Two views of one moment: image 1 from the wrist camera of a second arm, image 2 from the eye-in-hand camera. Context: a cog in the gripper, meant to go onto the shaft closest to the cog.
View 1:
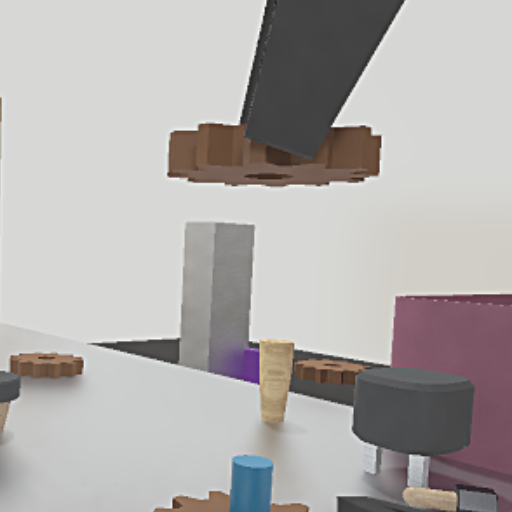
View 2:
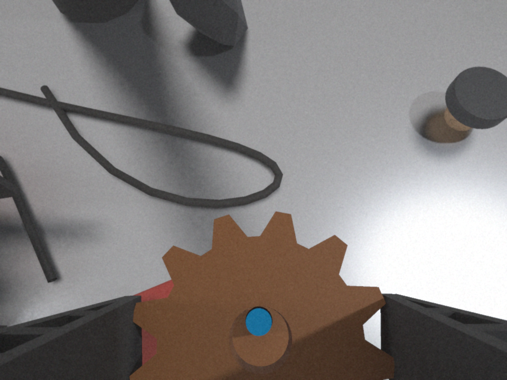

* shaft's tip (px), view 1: (252, 461)
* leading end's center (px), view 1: (268, 176)
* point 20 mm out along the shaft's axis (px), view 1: (256, 394)
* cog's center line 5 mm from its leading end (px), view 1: (269, 158)
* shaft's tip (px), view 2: (258, 322)
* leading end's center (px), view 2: (260, 335)
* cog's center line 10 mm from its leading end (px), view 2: (260, 338)
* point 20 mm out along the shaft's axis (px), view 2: (258, 324)
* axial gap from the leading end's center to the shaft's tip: 83.2 mm
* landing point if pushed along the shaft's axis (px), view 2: (260, 322)
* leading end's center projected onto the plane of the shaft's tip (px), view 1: (252, 460)

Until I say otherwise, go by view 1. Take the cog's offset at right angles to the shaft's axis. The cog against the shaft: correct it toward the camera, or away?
toward the camera

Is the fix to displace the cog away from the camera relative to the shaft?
No

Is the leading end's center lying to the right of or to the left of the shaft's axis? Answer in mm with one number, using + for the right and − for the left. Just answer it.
-0.1

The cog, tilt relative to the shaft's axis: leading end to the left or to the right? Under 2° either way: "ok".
ok

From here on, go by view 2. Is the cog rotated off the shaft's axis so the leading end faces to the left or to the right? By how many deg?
0°

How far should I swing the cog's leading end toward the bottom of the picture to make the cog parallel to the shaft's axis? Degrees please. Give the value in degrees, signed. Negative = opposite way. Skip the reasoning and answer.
0
